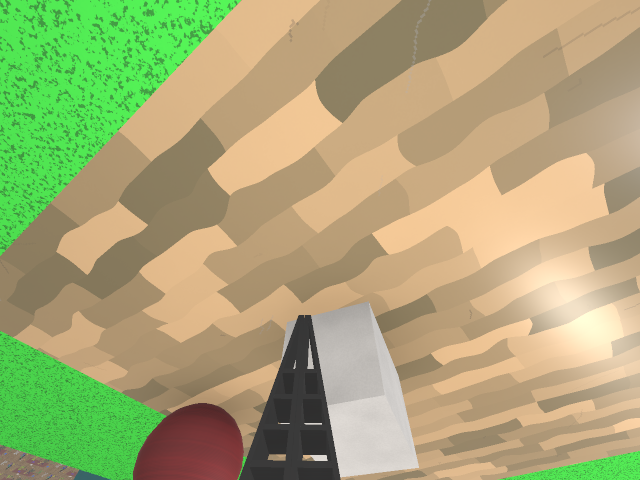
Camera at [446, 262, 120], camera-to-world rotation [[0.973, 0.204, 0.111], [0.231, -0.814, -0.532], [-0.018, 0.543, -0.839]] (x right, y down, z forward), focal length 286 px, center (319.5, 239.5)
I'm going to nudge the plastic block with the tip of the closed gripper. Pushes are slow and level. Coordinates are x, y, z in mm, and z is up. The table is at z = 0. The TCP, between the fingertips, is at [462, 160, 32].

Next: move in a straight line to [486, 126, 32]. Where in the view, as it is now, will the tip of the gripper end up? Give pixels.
[336, 374]

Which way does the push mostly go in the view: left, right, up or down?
down

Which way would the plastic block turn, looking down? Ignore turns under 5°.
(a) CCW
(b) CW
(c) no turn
c

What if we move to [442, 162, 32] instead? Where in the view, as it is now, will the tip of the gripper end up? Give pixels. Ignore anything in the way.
[262, 313]

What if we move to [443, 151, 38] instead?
[258, 340]

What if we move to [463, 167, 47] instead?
[310, 342]

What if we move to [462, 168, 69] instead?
[303, 398]

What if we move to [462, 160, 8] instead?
[308, 288]

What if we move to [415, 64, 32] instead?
[199, 413]
